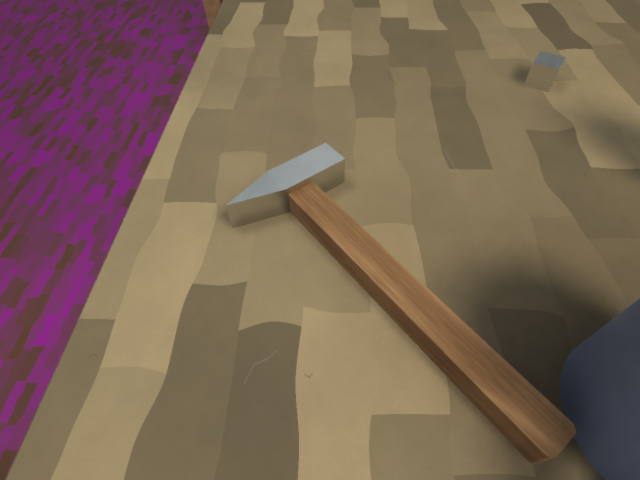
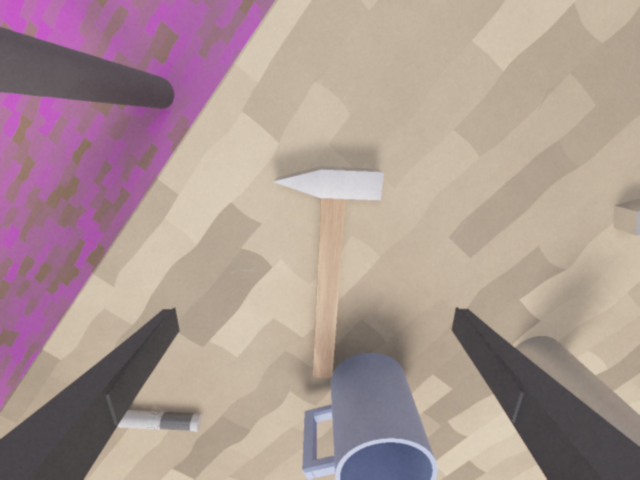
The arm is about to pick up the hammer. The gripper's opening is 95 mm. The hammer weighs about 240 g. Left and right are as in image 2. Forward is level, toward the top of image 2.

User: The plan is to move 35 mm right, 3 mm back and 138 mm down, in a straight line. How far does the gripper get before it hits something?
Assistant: All the way

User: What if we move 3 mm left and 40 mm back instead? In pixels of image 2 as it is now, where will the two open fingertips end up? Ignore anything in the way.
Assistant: (187, 405) and (430, 404)

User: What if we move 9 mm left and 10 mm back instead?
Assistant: (155, 344) and (422, 343)

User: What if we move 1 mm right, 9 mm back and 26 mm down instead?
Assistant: (209, 302) and (428, 301)

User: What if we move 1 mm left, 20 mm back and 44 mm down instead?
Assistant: (219, 301) and (408, 300)

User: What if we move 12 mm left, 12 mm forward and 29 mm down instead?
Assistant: (174, 252) and (400, 253)

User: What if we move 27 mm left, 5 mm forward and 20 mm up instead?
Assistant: (45, 347) and (389, 346)

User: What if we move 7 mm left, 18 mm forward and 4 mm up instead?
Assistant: (140, 277) and (446, 277)

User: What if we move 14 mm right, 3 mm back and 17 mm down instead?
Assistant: (233, 299) and (470, 298)
